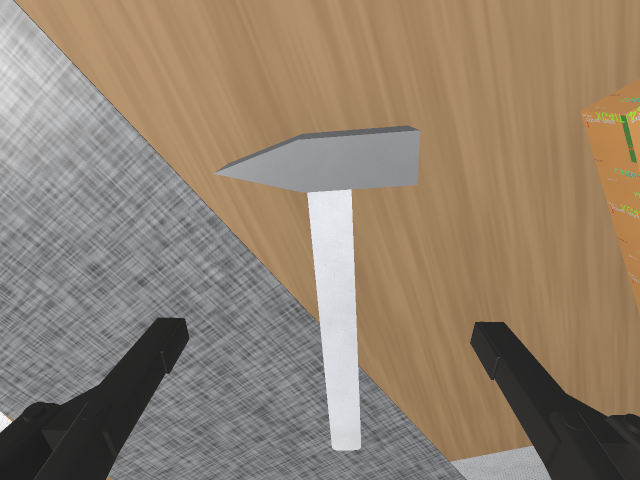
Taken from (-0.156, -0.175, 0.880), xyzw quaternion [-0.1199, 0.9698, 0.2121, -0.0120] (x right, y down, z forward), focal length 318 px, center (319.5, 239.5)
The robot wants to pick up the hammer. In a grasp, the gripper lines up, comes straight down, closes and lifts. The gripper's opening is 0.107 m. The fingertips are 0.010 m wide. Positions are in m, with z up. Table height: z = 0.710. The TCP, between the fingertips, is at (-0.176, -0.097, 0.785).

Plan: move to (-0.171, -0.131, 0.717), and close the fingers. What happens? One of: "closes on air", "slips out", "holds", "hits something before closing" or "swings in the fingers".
holds
